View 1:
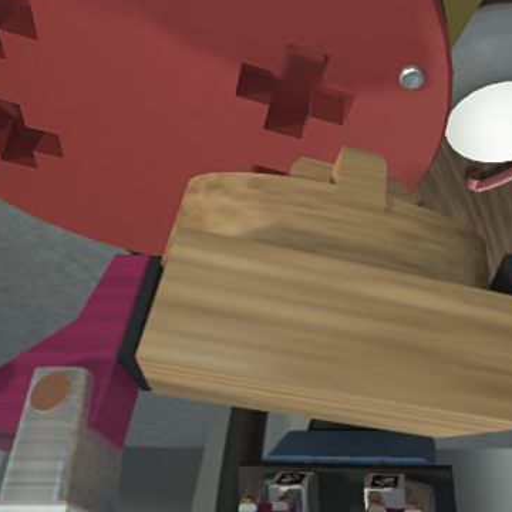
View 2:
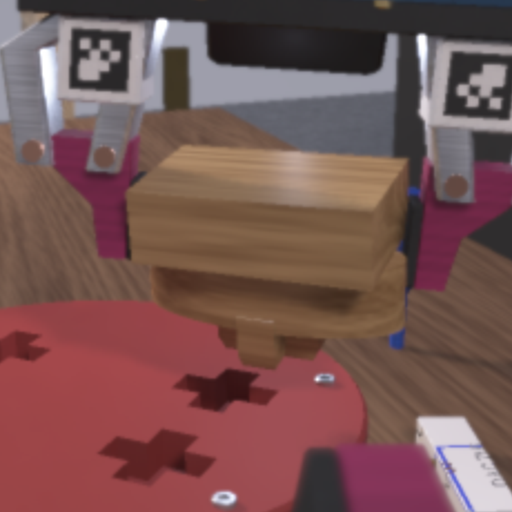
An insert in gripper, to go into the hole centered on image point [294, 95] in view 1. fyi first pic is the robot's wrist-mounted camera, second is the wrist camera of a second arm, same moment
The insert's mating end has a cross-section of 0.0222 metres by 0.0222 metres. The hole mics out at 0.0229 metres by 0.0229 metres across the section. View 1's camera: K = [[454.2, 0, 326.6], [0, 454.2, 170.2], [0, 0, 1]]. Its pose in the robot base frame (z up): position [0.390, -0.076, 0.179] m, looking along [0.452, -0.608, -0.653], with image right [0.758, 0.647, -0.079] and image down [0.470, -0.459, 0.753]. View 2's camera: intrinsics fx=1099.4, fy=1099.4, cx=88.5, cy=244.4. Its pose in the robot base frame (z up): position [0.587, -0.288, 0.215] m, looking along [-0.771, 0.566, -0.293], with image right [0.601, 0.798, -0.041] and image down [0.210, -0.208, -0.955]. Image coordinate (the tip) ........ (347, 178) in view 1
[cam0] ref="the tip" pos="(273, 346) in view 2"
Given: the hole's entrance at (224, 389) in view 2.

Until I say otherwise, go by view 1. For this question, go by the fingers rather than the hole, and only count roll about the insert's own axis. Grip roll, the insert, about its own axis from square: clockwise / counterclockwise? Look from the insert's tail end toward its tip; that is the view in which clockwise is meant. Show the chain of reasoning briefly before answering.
Across its tip, its midline runs from (297, 166) to (394, 189)
Square in the fingers, that would run from (296, 174) to (398, 182)
So it's rolled about 15° clockwise
Answer: clockwise
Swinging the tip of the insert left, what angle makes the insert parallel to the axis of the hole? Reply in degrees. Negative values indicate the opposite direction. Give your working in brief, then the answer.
Tip at (347, 178)
30 mm back along its center line: (330, 340)
If it were straight, that would be at (336, 334)
The difference has a component of 4.3 px left
At about 6.64 px/mm, that's 4.3 / 6.64 = 0.6 mm
Its tail end leans asin(0.6 / 30) = 1° that way, so its tip points right
Answer: 1
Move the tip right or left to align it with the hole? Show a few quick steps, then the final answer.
Tip at (347, 178), hole at (294, 95)
Gap along the axis ≈ 14.2 mm
Pushed straight in, it lands at (350, 127)
Its miss has a component of 59.0 px right
Scale that way ≈ 4.88 px/mm
Offset = 59.0 / 4.88 = 12.1 mm
Answer: left
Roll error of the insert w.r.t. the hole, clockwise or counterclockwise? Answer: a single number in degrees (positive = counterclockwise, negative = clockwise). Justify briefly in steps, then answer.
Across its tip, its midline runs from (297, 166) to (394, 189)
Matched to the hole, that would run from (298, 165) to (394, 190)
So it's rolled about 2° counterclockwise
Answer: 2
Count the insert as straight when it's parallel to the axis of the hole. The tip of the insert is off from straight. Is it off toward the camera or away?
toward
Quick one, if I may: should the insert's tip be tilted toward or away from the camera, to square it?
Away
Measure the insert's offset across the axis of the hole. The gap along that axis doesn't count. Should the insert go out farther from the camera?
No
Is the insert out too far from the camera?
Yes
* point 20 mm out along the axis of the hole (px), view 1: (280, 171)
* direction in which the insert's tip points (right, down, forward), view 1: [0.11, -0.82, 0.57]
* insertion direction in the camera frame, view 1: [0.08, -0.75, 0.65]
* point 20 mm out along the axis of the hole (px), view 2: (224, 306)
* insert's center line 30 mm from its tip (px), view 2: (269, 217)
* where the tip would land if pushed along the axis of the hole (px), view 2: (273, 406)
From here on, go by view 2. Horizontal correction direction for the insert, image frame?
left
